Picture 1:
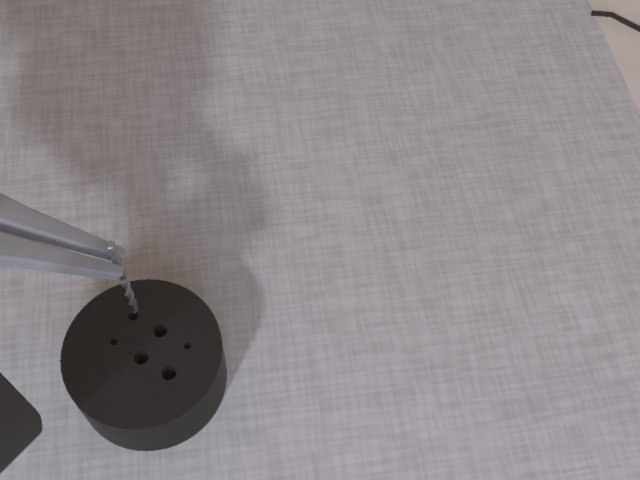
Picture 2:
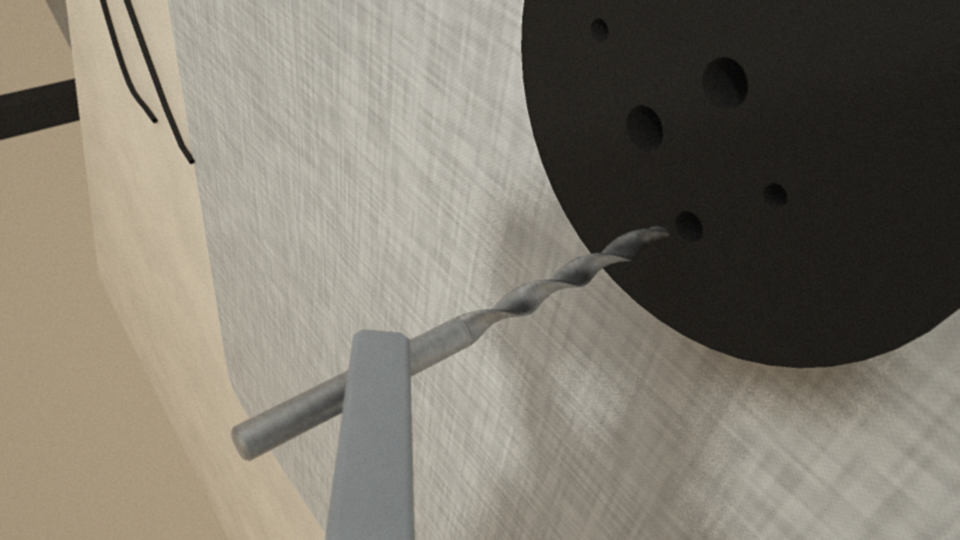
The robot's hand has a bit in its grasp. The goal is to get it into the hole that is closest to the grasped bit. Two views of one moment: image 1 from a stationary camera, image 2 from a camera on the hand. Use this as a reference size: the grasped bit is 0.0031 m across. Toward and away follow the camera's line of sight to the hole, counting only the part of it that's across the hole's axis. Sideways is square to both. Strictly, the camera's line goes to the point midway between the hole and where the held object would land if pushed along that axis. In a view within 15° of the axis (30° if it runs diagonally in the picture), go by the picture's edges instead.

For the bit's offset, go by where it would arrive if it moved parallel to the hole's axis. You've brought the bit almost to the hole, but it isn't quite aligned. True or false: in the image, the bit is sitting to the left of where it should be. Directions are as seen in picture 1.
False
